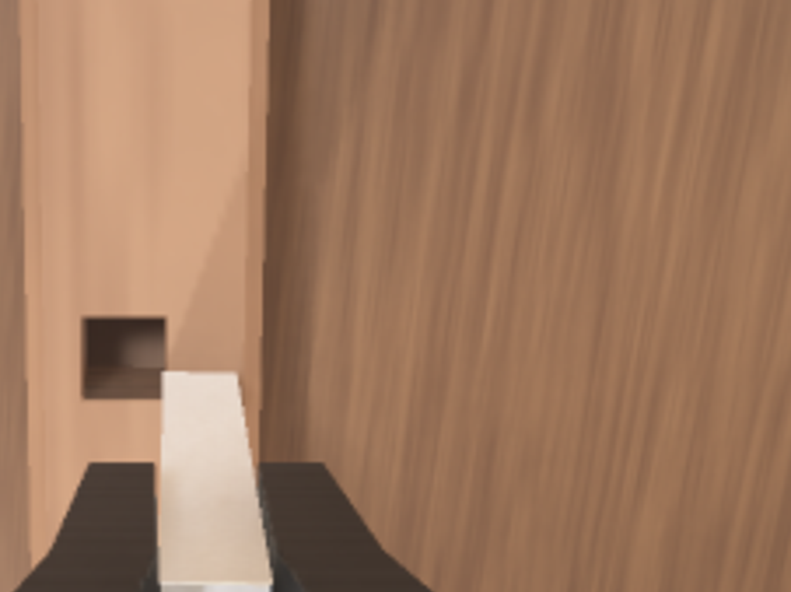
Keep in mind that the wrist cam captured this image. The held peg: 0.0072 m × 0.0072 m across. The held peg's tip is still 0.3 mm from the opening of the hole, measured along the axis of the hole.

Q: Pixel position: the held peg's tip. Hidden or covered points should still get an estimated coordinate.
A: [199, 407]
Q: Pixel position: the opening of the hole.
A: [124, 358]
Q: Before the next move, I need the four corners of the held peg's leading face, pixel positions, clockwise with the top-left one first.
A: [163, 371], [236, 372], [235, 442], [162, 442]
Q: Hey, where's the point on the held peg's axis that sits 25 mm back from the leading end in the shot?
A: [203, 474]
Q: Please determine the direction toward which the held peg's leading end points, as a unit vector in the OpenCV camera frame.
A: [0.02, -0.30, 0.96]
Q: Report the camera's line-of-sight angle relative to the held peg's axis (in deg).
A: 13
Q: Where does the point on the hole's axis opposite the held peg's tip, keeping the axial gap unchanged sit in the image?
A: [124, 359]
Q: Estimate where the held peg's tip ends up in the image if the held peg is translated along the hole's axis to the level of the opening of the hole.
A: [199, 406]
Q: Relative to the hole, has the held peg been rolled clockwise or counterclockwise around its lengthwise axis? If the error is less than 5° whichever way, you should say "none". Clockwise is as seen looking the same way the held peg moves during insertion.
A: none
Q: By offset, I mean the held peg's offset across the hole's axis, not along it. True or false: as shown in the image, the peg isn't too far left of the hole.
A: True
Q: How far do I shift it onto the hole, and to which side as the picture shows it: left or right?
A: 7.4 mm to the left
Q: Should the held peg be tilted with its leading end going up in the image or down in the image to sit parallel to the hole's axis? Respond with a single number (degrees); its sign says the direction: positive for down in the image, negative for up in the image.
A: -1
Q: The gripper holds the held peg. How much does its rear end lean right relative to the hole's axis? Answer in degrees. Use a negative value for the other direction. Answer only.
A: -1
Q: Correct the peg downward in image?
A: No
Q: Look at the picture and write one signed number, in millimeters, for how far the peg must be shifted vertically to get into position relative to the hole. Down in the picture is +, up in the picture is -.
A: -4.9 mm
